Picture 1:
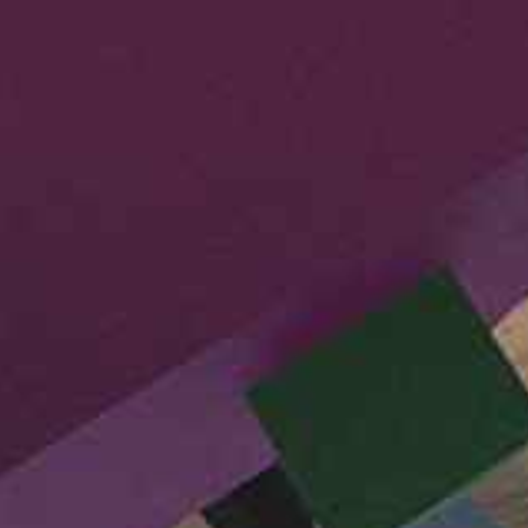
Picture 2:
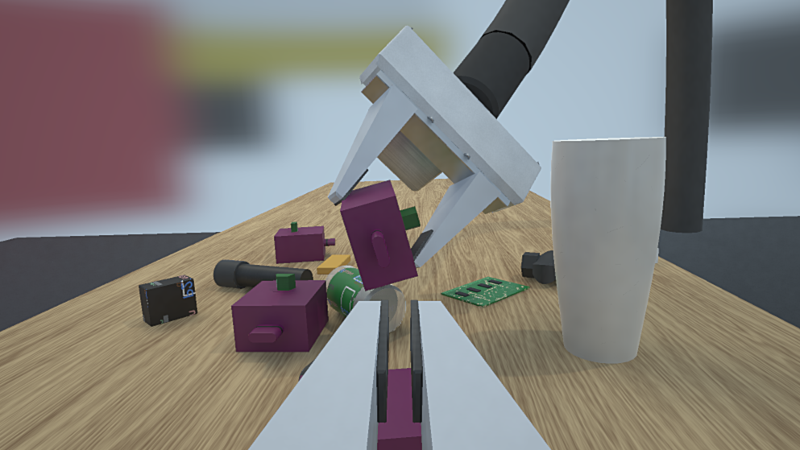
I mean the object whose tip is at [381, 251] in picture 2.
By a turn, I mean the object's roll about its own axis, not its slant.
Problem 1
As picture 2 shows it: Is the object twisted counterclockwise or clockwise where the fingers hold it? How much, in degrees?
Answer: 31 deg clockwise
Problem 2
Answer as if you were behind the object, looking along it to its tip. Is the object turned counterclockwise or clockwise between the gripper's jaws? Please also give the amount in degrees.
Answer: 31 deg counterclockwise
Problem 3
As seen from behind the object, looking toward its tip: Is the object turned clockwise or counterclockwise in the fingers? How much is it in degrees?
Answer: 31 deg counterclockwise
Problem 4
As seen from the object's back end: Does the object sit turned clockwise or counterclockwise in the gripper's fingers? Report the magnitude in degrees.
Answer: 31 deg counterclockwise
